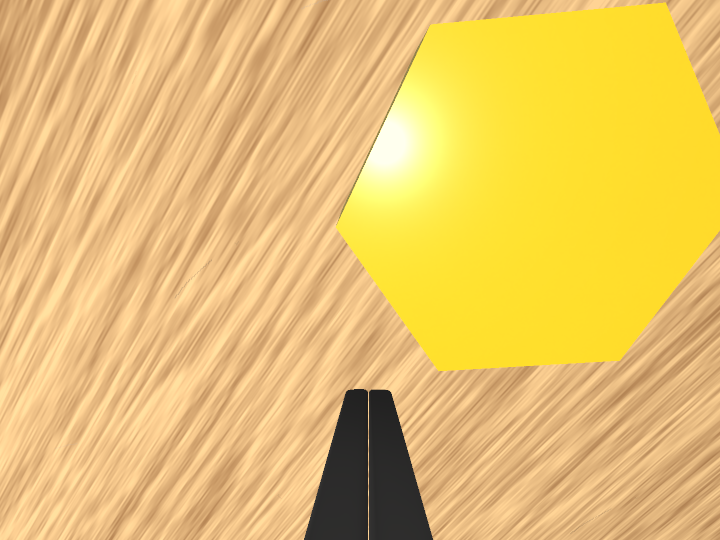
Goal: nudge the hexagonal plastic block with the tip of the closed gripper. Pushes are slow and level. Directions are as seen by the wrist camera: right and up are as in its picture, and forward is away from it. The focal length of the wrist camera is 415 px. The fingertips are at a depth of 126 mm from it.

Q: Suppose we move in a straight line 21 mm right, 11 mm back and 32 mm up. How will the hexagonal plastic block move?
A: It slides along with almost no turn.
